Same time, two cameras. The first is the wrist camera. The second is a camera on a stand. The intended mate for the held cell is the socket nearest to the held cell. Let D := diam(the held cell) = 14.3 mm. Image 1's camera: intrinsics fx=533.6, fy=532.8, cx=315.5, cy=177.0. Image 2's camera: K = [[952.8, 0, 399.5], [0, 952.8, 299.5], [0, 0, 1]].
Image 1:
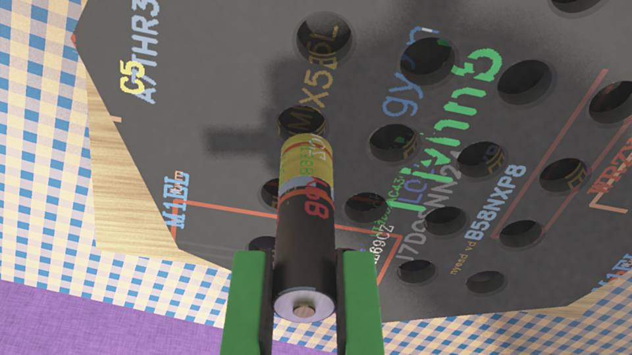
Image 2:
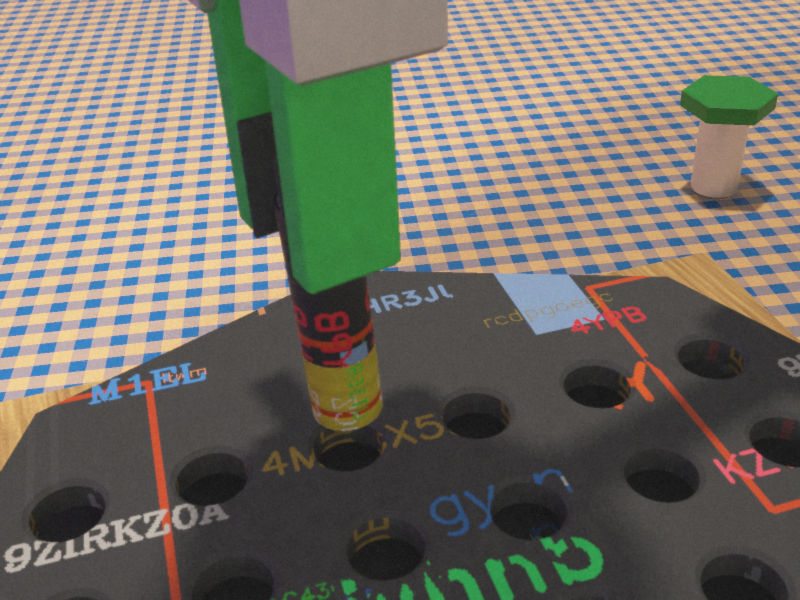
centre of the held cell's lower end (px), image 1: [306, 152]
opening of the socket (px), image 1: [301, 128]
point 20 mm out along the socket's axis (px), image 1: [299, 172]
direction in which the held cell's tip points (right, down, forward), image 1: [0.00, -0.70, 0.71]
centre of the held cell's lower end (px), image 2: [347, 407]
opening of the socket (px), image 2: [347, 442]
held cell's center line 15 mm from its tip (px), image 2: [338, 350]
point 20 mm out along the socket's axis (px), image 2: [340, 369]
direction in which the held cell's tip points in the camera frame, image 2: [0.08, 0.80, 0.60]
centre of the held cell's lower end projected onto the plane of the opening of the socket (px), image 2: [351, 447]
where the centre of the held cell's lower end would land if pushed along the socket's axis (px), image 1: [307, 128]
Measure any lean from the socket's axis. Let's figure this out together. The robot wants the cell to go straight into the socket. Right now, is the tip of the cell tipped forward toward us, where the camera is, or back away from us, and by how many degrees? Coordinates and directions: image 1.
Forward toward us, 2.8 degrees.
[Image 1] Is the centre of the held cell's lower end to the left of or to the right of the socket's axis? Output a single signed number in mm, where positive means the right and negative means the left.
1.8
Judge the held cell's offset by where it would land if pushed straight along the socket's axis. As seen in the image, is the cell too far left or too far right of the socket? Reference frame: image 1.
Too far right
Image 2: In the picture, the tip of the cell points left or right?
right
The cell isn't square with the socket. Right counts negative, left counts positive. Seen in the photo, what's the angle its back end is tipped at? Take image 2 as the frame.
2.5°
